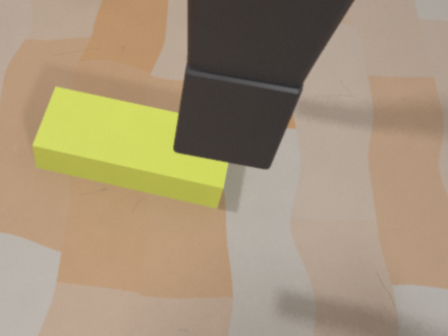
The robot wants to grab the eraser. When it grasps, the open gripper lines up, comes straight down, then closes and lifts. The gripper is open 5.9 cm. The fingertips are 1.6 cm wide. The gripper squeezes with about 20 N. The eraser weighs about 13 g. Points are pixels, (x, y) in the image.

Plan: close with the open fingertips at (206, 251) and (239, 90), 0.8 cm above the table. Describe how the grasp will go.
It's held firmly, and lifts cleanly.
